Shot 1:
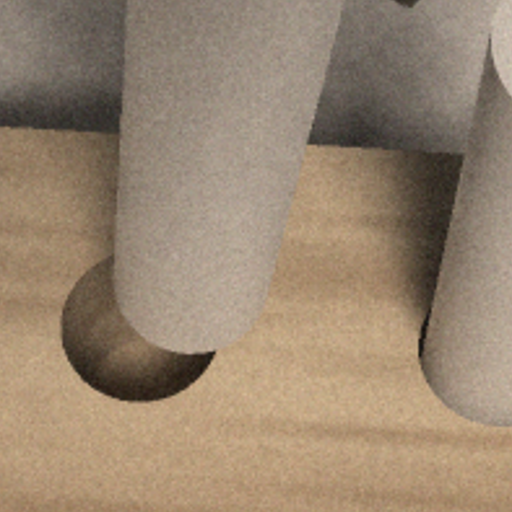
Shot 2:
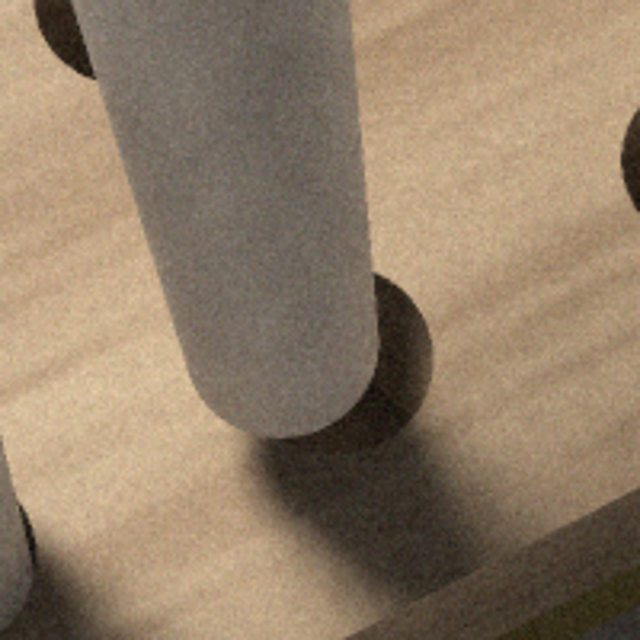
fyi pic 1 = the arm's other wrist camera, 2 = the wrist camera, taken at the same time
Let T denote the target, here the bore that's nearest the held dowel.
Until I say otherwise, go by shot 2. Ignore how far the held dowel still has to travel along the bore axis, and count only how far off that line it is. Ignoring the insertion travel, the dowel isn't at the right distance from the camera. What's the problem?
It's too close to the camera.

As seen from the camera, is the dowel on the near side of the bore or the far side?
near

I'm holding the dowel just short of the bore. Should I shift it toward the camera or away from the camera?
I should shift it away from the camera.

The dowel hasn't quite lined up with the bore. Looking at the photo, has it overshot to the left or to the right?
It has overshot to the left.

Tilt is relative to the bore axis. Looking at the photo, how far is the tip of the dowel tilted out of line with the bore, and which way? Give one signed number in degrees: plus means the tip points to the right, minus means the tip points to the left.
4.5°
